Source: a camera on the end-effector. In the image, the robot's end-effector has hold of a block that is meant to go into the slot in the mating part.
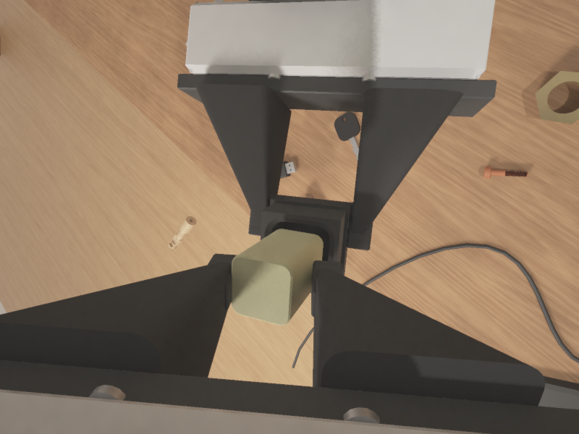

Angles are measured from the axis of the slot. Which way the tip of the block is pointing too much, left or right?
It points too much to the right.
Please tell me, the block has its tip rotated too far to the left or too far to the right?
Too far to the right.
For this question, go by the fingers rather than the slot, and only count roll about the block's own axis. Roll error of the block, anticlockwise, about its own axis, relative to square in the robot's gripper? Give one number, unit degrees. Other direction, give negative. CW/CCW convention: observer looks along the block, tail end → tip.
-1
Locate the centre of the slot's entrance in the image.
(297, 253)
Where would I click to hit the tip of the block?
(297, 256)
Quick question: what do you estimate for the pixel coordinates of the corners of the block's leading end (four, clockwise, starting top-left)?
(275, 228), (322, 236), (318, 283), (273, 273)
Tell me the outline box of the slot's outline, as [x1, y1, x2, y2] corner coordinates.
[267, 221, 330, 286]
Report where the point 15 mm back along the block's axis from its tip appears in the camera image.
(279, 272)
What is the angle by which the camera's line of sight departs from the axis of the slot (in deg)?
24
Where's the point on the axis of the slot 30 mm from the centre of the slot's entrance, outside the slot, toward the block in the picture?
(271, 291)
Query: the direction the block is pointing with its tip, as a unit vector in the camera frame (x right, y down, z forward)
[0.36, -0.22, 0.91]
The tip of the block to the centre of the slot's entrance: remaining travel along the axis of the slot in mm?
3 mm
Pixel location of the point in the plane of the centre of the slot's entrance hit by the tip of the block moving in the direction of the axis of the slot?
(298, 253)
